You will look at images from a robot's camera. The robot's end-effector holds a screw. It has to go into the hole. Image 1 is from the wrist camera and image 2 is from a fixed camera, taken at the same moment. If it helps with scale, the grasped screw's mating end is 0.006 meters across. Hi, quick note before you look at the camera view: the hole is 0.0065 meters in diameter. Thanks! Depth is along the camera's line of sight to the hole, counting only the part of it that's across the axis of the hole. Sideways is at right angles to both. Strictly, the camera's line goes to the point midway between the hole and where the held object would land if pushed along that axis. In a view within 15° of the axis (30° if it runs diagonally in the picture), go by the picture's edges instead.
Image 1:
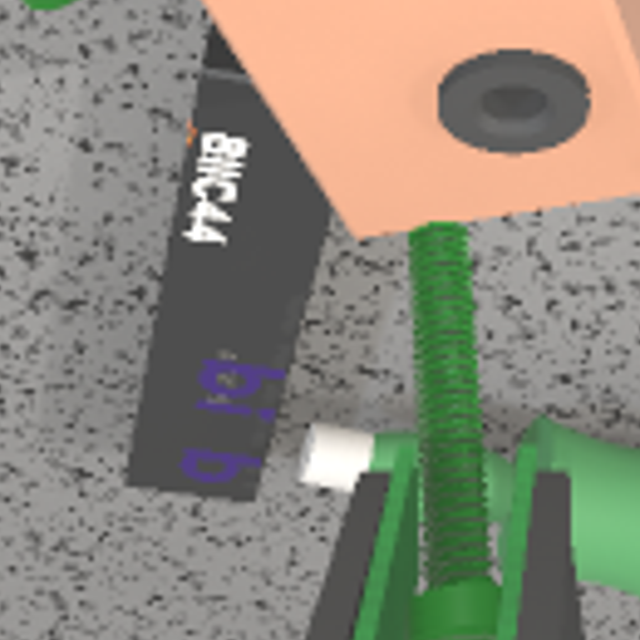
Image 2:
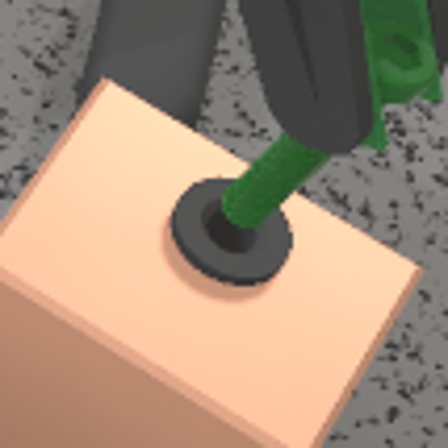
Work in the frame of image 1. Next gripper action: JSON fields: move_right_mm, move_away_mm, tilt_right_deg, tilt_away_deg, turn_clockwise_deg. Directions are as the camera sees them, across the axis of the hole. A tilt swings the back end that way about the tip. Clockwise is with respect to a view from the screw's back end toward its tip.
{"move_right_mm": 7.1, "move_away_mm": -1.7, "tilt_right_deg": -5, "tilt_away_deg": -7, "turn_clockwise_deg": 0}
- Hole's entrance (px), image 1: [514, 111]
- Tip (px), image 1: [438, 233]
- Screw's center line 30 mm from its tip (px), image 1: [457, 553]
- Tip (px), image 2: [242, 209]
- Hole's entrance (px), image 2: [234, 227]
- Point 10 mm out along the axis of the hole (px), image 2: [261, 185]
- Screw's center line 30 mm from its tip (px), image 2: [367, 86]
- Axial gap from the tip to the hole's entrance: 13 mm
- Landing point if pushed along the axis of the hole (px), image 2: [206, 263]
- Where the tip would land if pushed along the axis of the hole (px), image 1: [441, 120]
